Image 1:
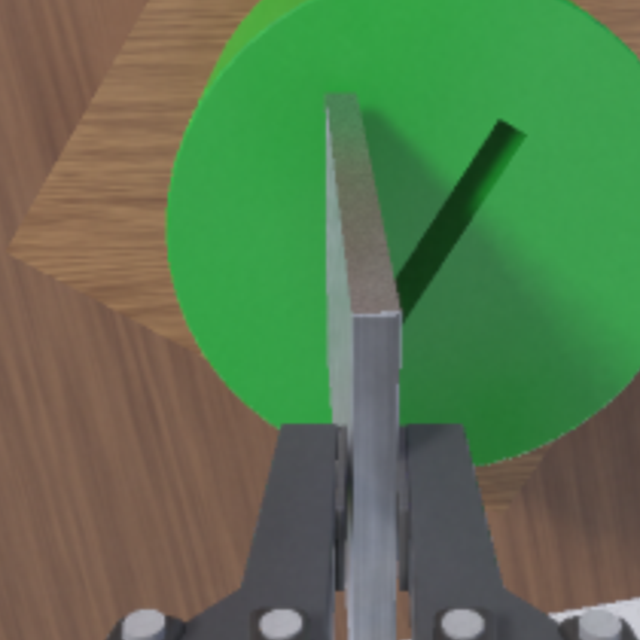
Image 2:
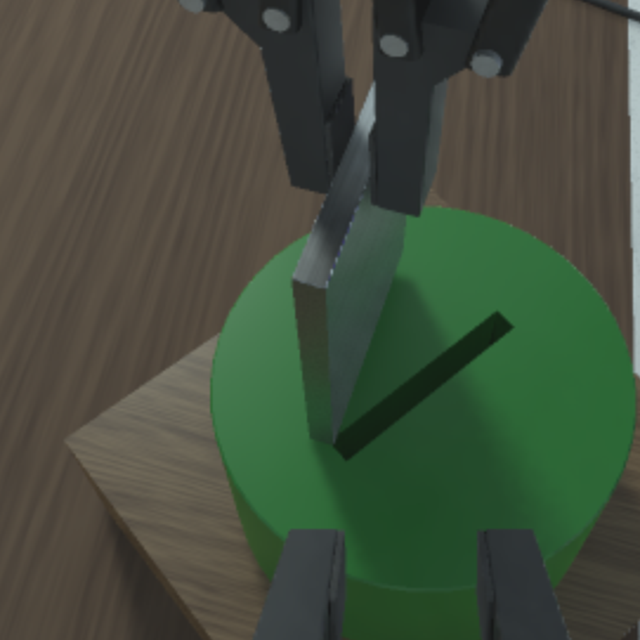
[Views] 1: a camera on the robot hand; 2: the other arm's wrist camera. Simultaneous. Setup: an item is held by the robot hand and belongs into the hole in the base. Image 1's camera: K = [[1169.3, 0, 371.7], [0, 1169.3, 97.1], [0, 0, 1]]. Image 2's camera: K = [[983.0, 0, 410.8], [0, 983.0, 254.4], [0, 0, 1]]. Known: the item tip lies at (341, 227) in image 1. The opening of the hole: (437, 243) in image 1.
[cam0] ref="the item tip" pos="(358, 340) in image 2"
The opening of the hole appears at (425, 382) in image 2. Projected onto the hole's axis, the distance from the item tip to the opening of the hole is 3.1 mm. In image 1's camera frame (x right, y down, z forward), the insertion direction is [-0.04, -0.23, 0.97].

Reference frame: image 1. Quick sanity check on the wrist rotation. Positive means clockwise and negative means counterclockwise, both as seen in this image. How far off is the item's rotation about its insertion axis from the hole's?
-31°
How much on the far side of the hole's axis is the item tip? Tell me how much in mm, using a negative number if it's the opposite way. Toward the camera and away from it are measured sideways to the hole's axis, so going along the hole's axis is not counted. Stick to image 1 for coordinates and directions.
-8.1
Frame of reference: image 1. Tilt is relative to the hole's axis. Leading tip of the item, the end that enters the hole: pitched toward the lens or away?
Toward the lens
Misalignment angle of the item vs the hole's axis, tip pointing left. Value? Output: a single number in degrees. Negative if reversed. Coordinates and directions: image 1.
2
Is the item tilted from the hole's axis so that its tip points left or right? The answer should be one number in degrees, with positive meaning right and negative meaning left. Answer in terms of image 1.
-2
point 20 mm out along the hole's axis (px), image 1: (445, 277)
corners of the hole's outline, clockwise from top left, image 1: (499, 118), (527, 134), (377, 363), (349, 348)
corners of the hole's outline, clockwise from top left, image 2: (328, 441), (496, 310), (514, 327), (346, 461)
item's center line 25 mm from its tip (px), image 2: (359, 301)
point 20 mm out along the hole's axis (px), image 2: (429, 347)
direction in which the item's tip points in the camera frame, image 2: [-0.06, 0.47, 0.88]
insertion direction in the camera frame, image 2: [-0.04, 0.56, 0.83]
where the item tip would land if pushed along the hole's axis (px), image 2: (358, 345)
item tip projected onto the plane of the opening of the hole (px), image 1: (341, 222)
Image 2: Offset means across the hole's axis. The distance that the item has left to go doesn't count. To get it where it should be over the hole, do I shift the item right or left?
right
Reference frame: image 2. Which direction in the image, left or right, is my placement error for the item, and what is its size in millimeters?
Left, 19.4 mm
